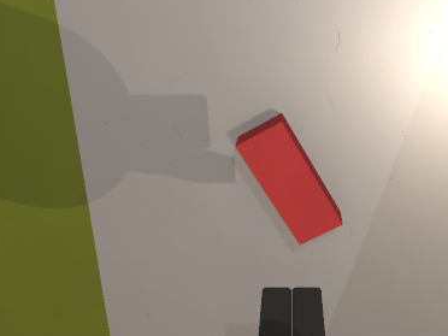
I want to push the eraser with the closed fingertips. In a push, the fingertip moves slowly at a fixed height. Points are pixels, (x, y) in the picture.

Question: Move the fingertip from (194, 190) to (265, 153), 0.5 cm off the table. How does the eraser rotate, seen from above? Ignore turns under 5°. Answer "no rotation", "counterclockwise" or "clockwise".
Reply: clockwise
